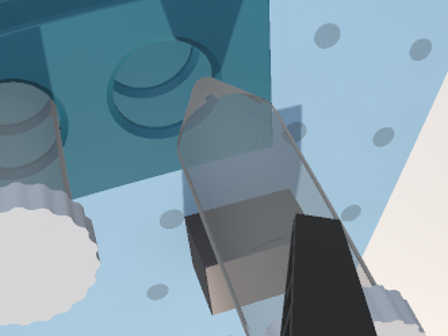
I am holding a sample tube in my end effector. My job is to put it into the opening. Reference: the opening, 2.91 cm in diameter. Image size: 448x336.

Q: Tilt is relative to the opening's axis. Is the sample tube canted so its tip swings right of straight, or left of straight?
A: Right
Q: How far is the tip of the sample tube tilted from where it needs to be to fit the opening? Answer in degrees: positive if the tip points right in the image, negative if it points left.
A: +2°
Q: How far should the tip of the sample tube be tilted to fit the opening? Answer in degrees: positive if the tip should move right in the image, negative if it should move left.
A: -2°
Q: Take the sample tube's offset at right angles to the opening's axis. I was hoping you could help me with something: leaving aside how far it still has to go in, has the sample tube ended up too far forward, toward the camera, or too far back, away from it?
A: back
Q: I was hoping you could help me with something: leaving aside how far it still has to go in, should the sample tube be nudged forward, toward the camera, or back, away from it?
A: forward
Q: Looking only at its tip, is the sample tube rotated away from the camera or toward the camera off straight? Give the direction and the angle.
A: Toward the camera, 2°
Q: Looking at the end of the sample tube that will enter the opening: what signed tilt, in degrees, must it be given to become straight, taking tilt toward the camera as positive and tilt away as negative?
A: -2°
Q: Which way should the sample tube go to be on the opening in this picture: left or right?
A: left
